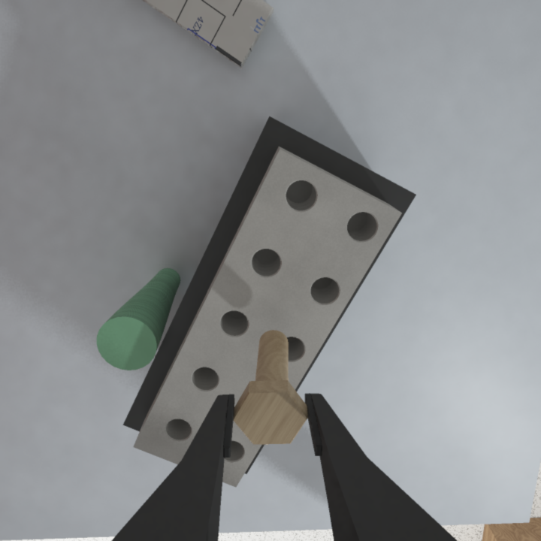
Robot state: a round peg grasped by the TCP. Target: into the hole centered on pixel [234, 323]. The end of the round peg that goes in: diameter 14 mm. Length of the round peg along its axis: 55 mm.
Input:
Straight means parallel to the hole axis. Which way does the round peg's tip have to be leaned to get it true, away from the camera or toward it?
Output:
Away
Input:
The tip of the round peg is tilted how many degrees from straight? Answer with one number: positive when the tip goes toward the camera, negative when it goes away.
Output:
+3°
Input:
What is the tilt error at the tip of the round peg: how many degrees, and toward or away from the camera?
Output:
3° toward the camera
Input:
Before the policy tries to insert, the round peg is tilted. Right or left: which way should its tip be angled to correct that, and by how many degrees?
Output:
Left, 2 degrees
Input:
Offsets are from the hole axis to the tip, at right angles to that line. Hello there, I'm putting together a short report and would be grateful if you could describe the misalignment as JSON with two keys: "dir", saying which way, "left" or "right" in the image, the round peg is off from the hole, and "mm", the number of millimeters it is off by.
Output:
{"dir": "right", "mm": 20.5}
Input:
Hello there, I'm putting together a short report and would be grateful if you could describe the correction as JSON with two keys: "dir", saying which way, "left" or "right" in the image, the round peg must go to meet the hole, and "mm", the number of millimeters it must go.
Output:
{"dir": "left", "mm": 20.5}
